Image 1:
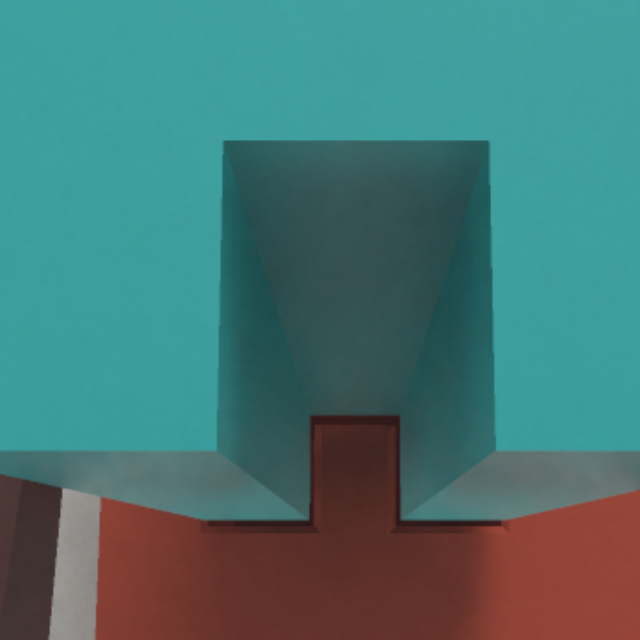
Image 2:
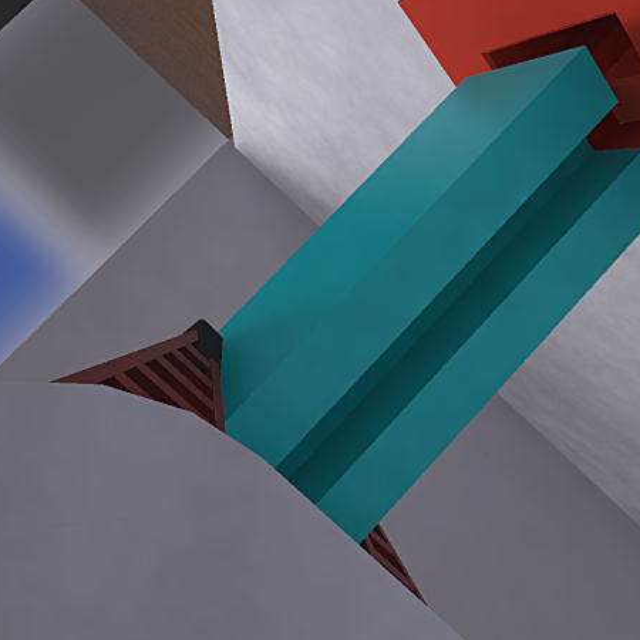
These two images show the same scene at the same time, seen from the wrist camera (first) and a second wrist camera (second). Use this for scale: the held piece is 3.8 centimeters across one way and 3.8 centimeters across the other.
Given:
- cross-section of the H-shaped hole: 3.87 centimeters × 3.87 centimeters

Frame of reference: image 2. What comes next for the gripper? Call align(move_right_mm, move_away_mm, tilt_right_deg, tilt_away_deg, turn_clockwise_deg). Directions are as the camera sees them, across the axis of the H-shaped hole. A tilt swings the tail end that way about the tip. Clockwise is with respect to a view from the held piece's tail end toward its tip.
align(0.1, -0.2, 0, 0, 0)
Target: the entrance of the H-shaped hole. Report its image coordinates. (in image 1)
(354, 378)
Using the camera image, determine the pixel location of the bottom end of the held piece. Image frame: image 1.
(355, 370)
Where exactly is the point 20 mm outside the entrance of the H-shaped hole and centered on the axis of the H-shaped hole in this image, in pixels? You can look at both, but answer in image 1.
(354, 360)
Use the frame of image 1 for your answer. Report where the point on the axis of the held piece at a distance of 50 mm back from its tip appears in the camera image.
(355, 313)
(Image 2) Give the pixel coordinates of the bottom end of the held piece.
(561, 132)
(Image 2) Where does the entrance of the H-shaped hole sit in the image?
(584, 109)
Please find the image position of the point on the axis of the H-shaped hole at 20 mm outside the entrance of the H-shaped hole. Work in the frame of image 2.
(525, 171)
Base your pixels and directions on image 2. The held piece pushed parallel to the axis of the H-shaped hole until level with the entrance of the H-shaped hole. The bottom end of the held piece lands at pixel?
(583, 109)
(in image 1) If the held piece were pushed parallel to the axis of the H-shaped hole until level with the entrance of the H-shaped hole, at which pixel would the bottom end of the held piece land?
(355, 376)
